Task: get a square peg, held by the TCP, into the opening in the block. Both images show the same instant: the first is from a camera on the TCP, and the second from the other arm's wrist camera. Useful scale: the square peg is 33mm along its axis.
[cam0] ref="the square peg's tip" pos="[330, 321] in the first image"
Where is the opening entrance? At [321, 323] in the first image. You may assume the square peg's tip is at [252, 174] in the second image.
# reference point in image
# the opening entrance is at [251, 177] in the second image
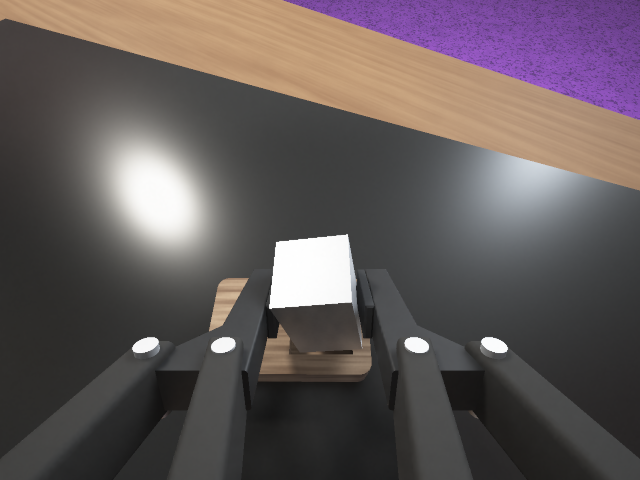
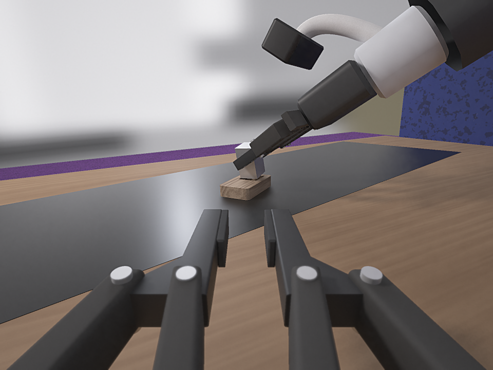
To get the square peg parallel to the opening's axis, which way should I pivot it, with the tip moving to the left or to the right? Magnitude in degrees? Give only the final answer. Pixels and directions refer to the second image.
7 degrees left
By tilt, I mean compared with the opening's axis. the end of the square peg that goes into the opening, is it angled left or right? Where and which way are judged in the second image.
right
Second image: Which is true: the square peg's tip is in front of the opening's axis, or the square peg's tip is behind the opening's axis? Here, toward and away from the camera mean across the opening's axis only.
behind
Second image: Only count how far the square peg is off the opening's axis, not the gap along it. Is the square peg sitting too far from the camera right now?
Yes
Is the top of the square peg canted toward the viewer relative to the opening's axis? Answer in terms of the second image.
yes
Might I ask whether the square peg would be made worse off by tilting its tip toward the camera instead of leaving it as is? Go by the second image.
No
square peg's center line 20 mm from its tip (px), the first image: [319, 293]
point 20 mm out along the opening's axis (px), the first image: [321, 299]
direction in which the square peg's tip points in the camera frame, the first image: [0.18, 0.59, 0.79]
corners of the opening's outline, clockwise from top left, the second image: [238, 179], [247, 174], [264, 175], [255, 180]
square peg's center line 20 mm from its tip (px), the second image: [249, 157]
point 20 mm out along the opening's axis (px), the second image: [250, 159]
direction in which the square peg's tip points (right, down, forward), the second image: [0.17, 0.90, 0.40]
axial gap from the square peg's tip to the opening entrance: 2.4 mm
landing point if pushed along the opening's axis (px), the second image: [253, 176]
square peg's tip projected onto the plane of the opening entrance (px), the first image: [330, 323]
